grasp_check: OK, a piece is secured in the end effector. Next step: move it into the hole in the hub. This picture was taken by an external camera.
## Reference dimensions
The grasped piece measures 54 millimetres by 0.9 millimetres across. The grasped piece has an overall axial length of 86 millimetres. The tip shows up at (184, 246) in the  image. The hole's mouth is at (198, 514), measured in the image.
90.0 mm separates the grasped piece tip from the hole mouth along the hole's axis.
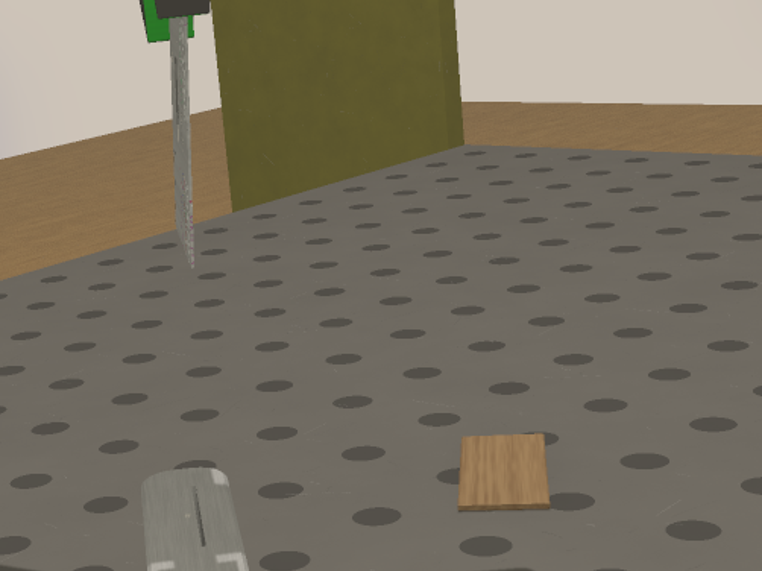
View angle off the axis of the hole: 69 degrees
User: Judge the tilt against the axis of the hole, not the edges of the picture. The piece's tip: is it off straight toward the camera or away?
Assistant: Away, by 2°.
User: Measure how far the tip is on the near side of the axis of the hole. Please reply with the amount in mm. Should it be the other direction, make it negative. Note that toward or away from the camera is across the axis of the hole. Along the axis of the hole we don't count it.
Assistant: -2.0
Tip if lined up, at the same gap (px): (168, 249)
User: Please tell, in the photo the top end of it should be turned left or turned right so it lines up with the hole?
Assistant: left
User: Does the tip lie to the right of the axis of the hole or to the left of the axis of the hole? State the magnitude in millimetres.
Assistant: 5.2 mm right
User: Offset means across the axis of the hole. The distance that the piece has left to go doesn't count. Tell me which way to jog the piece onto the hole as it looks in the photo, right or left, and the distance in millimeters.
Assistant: Left, 5.2 millimeters
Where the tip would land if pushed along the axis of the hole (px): (213, 510)
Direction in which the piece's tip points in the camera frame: [0.05, 0.96, 0.27]
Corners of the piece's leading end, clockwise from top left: (176, 227), (178, 227), (193, 267), (190, 267)
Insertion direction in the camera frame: [0.12, 0.97, 0.23]
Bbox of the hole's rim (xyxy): [191, 486, 205, 545]
